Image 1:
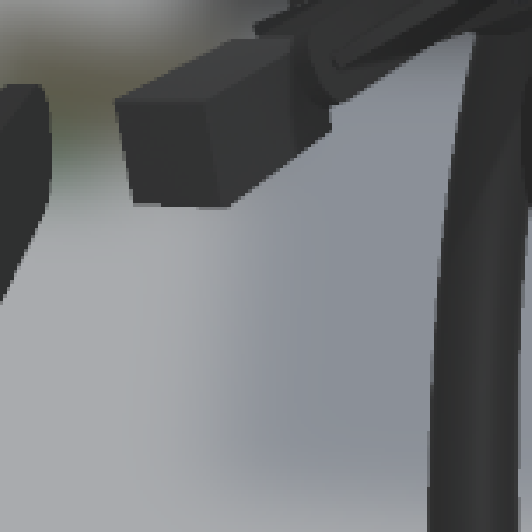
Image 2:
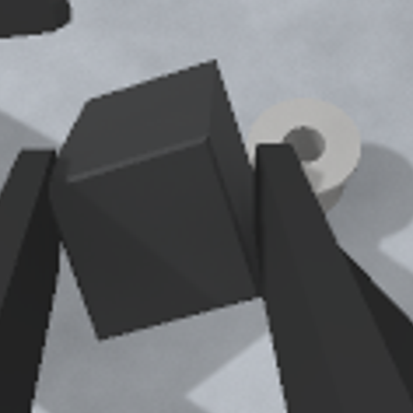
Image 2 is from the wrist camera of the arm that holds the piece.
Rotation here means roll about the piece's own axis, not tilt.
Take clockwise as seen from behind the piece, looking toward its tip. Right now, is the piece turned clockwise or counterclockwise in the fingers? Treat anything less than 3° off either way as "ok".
Counterclockwise

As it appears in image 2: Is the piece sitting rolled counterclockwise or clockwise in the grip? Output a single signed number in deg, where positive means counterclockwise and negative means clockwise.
+17

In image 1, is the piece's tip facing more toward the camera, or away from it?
Toward

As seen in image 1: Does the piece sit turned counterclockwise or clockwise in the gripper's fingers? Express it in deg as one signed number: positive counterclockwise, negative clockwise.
-17
